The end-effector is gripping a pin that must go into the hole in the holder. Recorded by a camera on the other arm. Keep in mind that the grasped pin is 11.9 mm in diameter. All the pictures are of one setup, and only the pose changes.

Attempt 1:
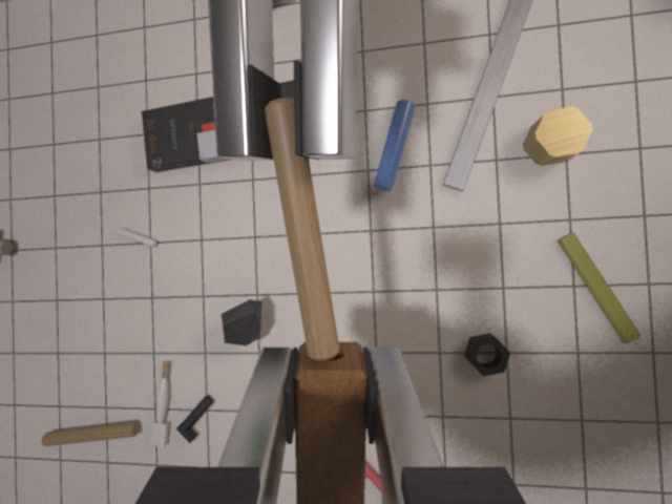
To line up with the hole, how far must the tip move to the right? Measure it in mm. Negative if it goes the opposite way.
1.7
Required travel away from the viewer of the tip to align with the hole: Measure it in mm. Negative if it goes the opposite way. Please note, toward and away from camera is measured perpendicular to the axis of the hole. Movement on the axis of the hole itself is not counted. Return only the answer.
5.9
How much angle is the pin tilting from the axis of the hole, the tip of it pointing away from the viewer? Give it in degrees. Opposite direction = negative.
-3
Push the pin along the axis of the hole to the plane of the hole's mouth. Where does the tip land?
(324, 360)
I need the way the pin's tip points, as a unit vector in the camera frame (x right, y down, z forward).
[0.16, 0.98, 0.14]

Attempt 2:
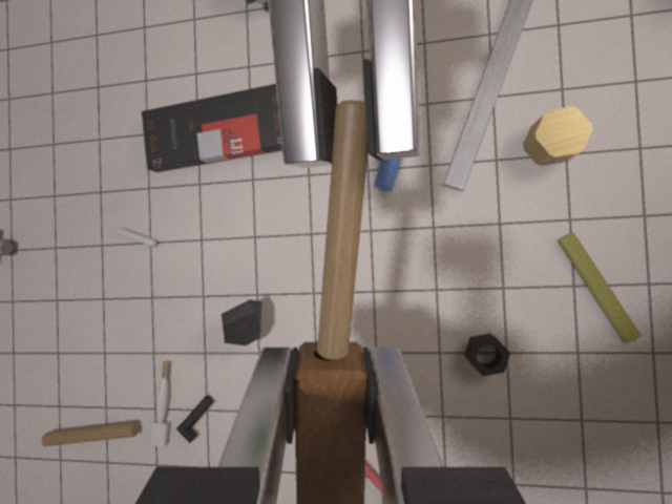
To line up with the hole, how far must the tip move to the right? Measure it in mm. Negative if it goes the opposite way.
-1.3
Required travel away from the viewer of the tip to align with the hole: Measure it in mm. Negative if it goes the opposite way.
1.8
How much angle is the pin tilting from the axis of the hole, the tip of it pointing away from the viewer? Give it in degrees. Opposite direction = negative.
2
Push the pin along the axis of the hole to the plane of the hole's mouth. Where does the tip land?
(332, 355)
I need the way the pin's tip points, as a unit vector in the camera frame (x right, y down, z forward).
[-0.08, 0.97, 0.22]

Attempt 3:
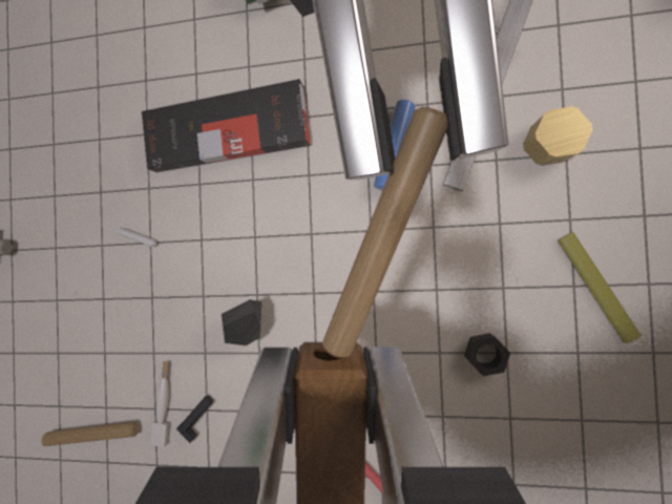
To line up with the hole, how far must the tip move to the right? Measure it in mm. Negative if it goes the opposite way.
-2.6
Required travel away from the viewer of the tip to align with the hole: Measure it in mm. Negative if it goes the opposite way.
2.1
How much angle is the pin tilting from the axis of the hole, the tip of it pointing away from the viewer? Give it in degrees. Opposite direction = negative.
5
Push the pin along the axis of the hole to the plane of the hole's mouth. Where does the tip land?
(335, 355)
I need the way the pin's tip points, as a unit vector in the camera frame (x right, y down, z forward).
[-0.34, 0.90, 0.26]

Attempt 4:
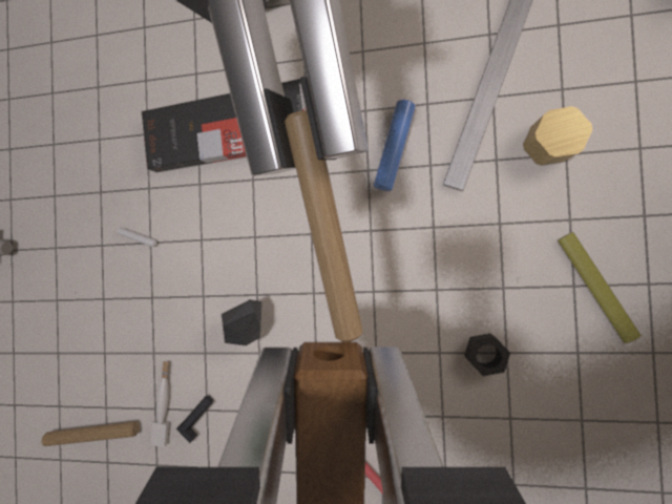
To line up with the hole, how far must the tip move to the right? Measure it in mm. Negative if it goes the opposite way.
-8.3
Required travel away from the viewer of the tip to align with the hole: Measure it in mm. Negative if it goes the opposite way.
-11.2
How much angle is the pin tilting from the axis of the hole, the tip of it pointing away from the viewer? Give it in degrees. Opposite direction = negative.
0
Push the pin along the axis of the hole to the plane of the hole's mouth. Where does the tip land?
(349, 340)
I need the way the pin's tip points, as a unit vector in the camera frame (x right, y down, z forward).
[0.22, 0.96, 0.19]

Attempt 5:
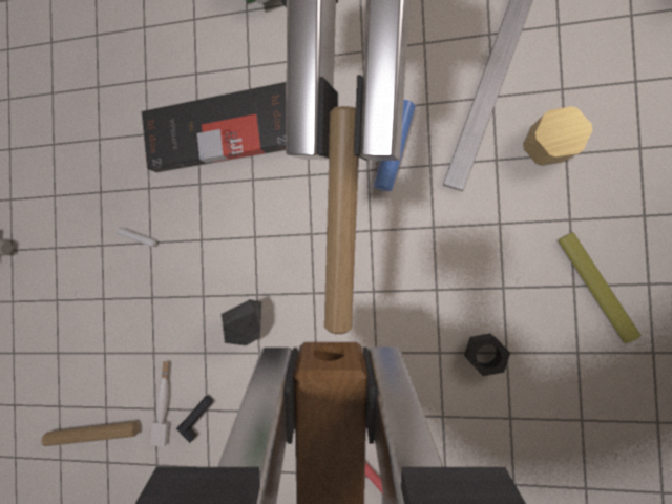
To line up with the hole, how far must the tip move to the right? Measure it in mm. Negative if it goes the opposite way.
-3.6
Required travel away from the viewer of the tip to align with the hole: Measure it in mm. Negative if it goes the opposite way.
-15.7
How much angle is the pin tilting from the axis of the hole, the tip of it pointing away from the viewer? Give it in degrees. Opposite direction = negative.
-1
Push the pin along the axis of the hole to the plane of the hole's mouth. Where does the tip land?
(337, 336)
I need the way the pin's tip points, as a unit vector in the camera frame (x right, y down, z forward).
[-0.03, 0.98, 0.18]

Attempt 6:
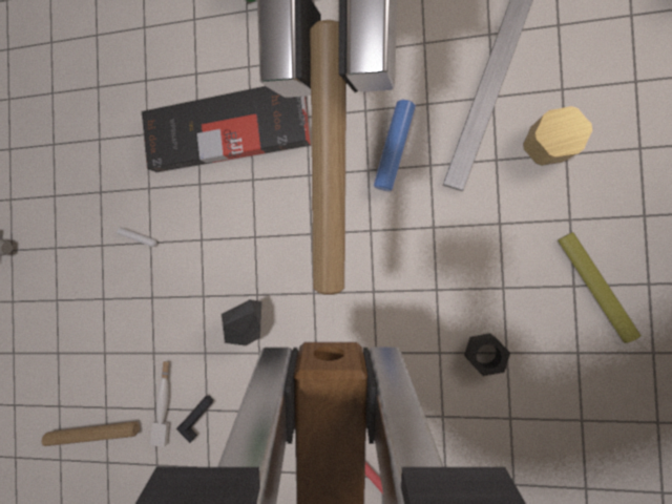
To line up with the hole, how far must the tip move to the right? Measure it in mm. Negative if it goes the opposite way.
0.0
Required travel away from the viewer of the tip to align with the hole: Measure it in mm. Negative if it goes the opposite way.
0.0
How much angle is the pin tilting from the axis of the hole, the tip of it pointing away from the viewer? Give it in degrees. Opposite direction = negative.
0
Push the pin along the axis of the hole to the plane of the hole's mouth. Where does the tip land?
(328, 353)
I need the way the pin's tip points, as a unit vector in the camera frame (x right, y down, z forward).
[0.00, 0.98, 0.19]

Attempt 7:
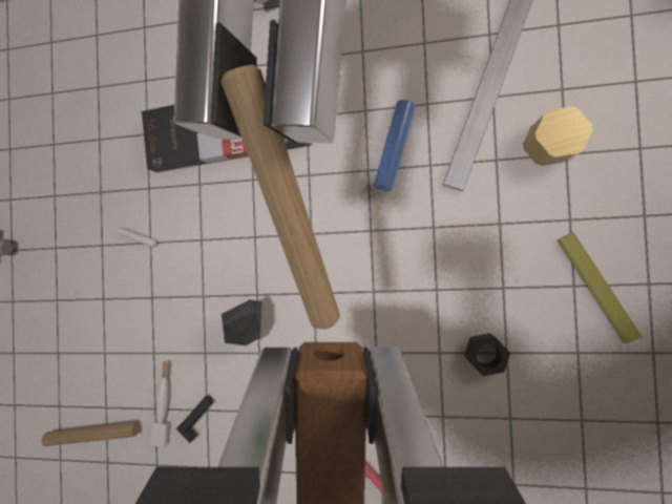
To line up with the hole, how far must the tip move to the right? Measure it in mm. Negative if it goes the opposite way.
1.0
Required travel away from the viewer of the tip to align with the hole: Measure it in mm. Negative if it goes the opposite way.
-2.0
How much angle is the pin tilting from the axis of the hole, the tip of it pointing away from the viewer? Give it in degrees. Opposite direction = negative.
13
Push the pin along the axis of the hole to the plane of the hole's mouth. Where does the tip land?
(326, 350)
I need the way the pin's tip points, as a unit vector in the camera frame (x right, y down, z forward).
[0.27, 0.88, 0.40]

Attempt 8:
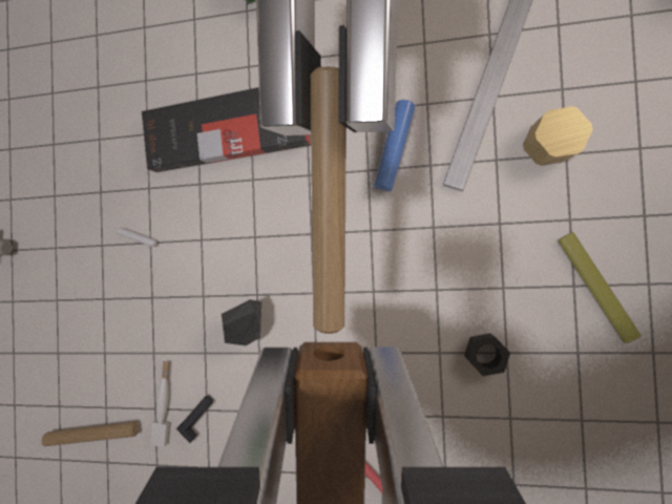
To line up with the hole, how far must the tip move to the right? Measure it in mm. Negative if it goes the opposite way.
0.0
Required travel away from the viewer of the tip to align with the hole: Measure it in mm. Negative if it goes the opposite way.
1.8
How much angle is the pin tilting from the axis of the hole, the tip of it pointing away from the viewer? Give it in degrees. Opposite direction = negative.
0
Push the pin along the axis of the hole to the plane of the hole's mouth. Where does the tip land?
(328, 355)
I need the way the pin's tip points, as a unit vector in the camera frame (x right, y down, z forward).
[0.00, 0.98, 0.19]
